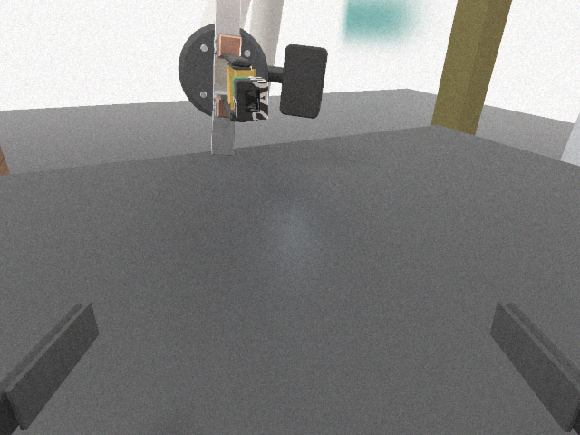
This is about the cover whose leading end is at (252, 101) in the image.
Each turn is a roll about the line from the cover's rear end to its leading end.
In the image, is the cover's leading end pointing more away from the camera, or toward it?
toward

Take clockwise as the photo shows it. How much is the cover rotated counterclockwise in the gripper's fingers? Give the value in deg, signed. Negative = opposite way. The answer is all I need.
5

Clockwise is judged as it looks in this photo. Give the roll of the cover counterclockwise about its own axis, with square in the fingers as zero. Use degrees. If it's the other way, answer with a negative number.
5

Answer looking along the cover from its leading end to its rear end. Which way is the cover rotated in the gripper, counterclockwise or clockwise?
counterclockwise
